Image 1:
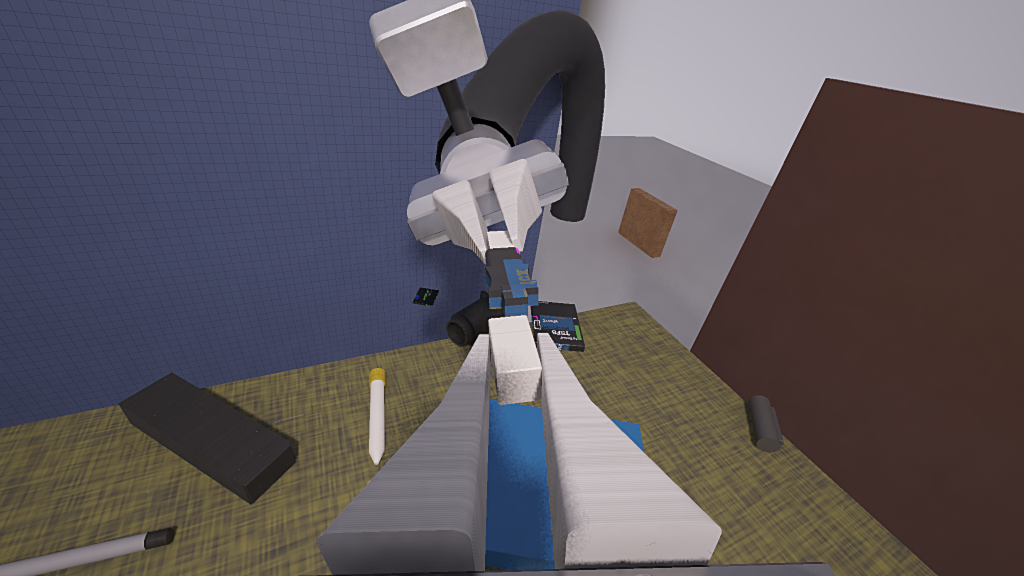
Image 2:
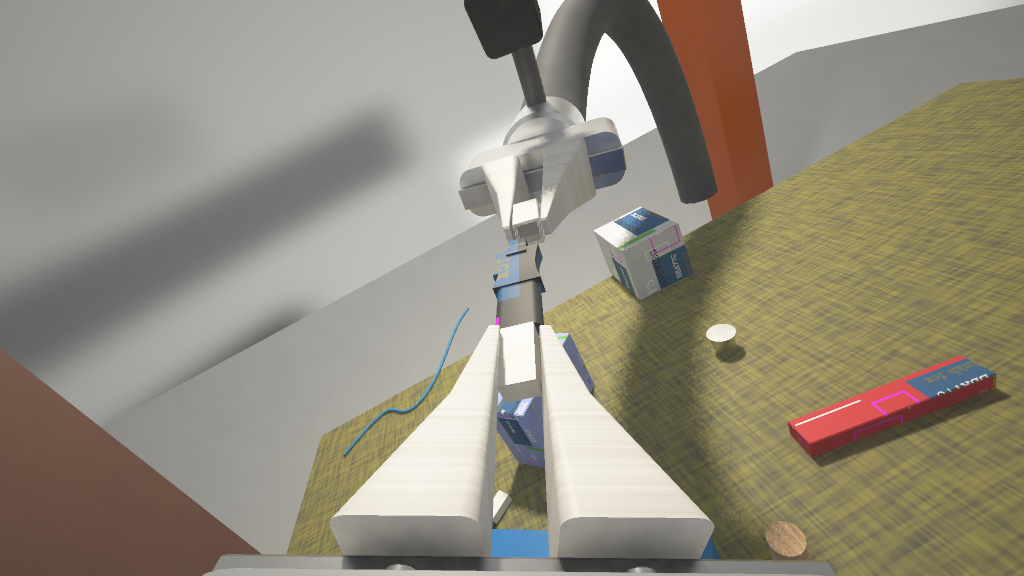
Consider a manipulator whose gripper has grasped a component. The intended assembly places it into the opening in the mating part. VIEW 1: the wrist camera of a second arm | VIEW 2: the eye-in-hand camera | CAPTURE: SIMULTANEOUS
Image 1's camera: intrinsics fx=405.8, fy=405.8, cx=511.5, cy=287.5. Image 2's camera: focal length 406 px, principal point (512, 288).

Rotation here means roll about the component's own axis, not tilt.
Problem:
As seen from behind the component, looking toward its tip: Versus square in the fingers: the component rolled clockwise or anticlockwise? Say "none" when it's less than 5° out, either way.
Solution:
anticlockwise

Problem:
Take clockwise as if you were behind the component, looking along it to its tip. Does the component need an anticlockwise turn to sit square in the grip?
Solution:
no

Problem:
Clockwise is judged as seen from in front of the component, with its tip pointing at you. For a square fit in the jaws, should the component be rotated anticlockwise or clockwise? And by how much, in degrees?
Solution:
anticlockwise, 17°

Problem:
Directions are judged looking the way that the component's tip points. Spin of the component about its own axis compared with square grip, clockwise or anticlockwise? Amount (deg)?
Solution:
anticlockwise, 17°
